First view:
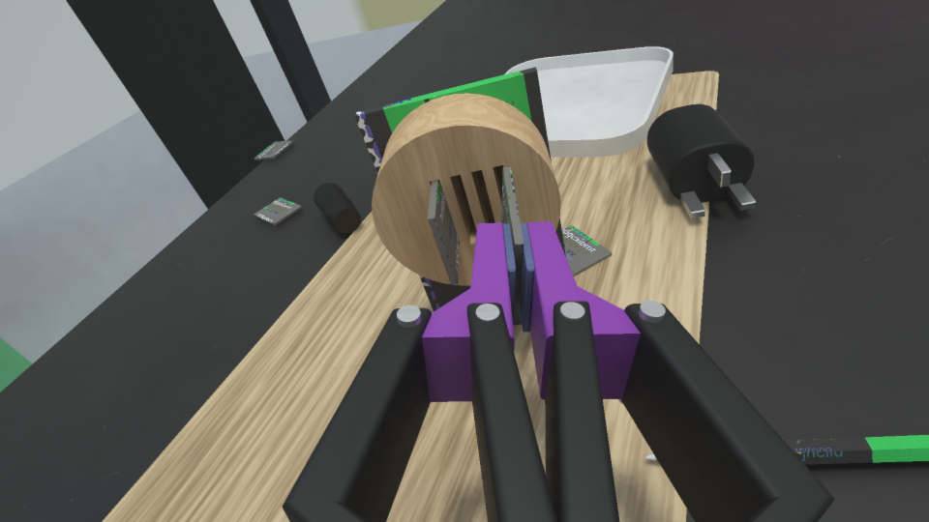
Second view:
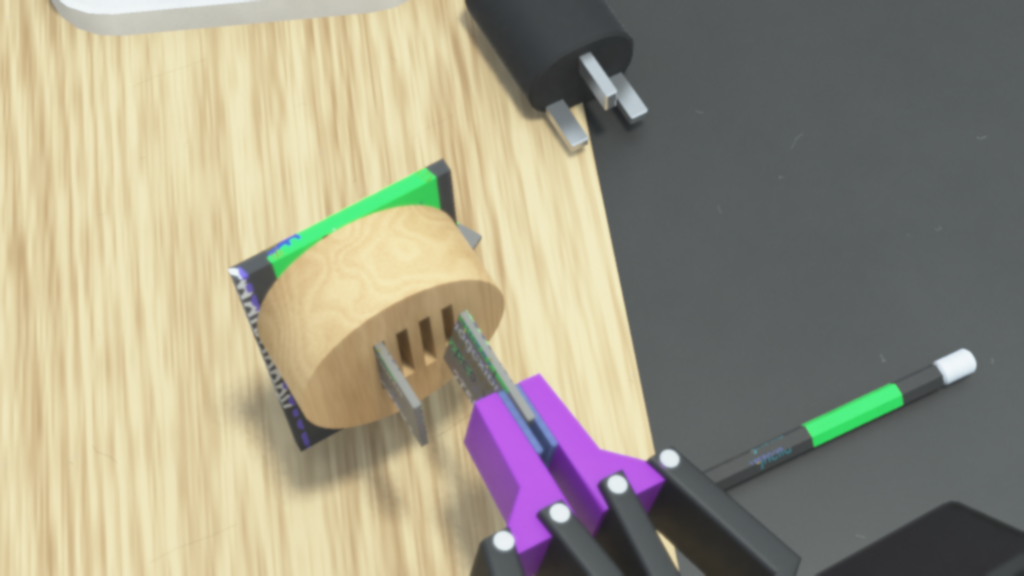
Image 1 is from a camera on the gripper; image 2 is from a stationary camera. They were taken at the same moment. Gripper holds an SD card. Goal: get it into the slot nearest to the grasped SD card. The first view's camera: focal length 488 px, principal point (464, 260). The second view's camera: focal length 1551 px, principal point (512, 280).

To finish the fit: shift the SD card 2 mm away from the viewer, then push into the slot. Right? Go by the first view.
Not yet. Swing the SD card's back end 6° toward the viewer, pivoting on its leading end. Roll it 12° anticlockwise, as seen from its back end. Then make that move, and guide it straight in.
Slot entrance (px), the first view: (506, 202)
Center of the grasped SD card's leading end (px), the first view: (505, 201)
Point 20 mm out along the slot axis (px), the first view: (511, 241)
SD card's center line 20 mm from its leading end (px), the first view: (512, 247)
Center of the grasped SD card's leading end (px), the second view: (454, 334)
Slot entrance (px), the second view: (449, 329)
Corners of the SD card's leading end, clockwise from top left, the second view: (459, 313), (466, 309), (449, 354), (442, 357)
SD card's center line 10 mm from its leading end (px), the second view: (474, 366)
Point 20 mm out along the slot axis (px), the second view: (490, 391)
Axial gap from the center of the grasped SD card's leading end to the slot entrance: 3 mm
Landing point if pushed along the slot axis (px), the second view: (448, 326)
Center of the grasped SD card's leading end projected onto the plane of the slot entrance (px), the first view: (504, 196)
